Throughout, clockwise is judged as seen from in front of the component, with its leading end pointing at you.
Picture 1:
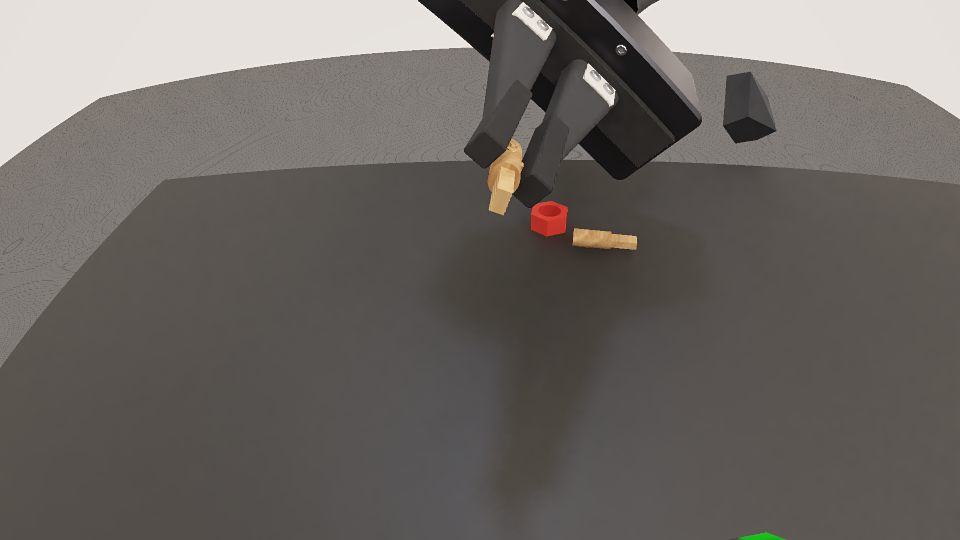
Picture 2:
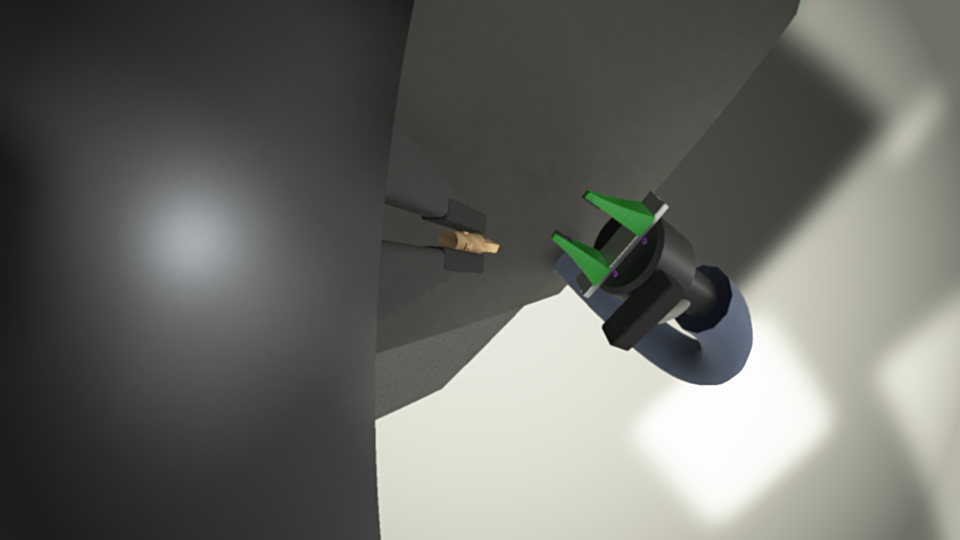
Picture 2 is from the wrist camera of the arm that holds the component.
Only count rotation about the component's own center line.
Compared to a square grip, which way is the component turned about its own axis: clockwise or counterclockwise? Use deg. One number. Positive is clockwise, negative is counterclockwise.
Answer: -22.8
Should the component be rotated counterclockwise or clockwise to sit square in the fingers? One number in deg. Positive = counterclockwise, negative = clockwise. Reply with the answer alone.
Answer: -22.8
